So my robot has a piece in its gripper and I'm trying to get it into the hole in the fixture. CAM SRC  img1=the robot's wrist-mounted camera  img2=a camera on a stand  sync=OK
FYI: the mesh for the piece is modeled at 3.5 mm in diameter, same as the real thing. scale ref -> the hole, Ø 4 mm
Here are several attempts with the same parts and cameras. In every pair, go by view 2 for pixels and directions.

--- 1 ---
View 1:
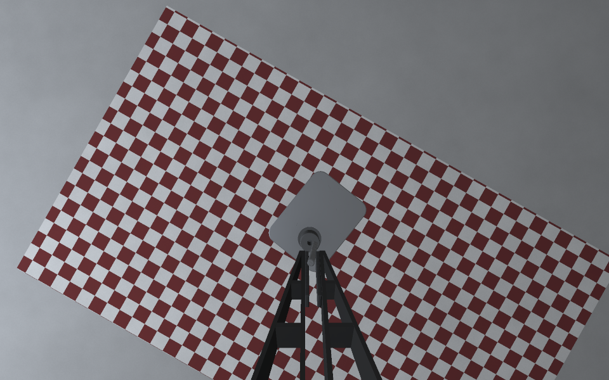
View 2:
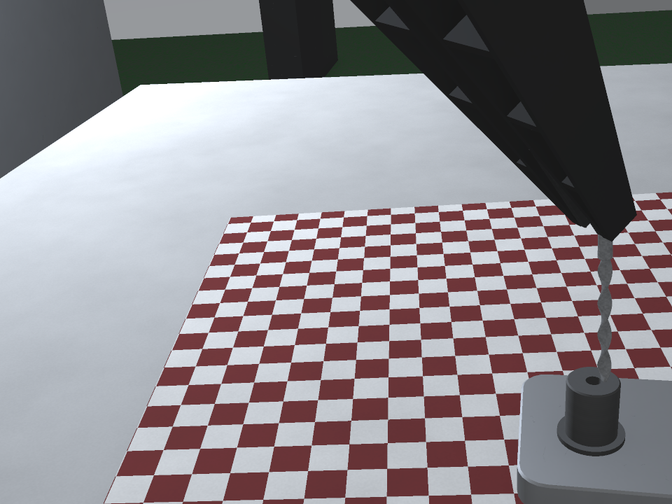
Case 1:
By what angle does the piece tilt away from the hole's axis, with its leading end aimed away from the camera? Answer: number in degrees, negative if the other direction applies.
-3.5
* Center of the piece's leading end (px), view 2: (604, 378)

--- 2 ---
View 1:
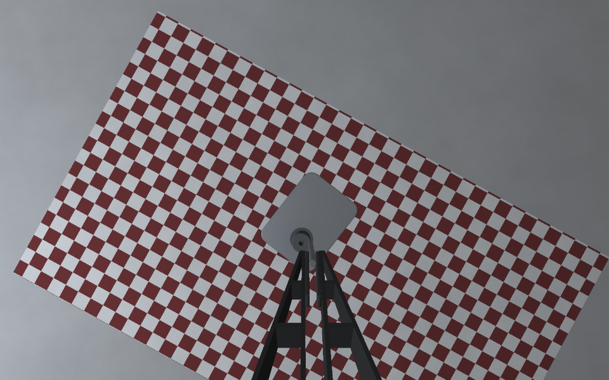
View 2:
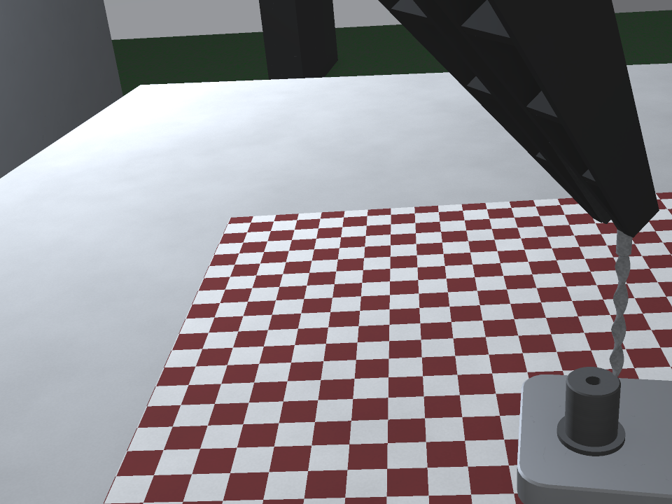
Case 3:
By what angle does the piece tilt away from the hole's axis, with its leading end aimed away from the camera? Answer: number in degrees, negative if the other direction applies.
0.0
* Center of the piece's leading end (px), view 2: (615, 372)

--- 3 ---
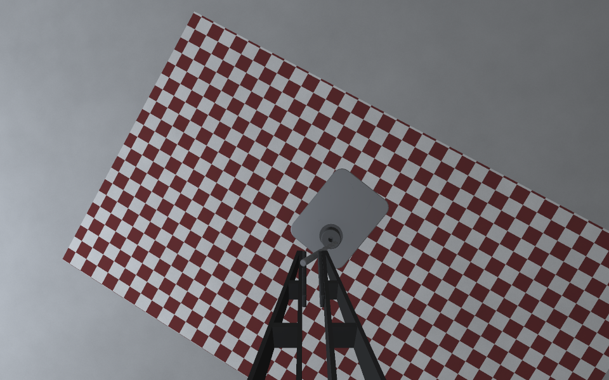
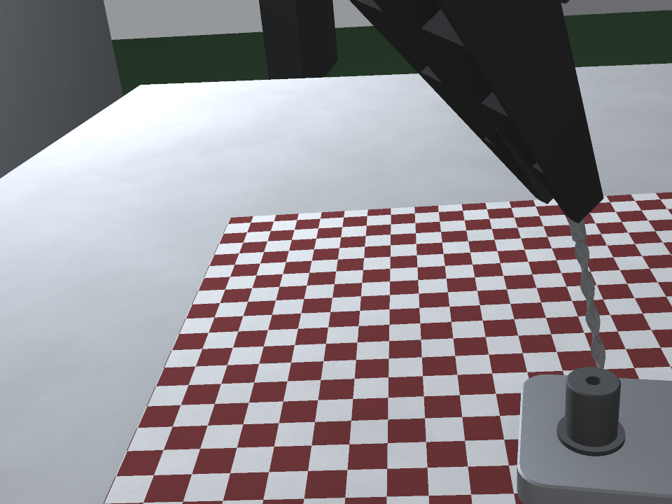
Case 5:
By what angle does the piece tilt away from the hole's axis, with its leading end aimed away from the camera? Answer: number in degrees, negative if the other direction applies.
-11.8
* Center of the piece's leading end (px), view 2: (600, 367)
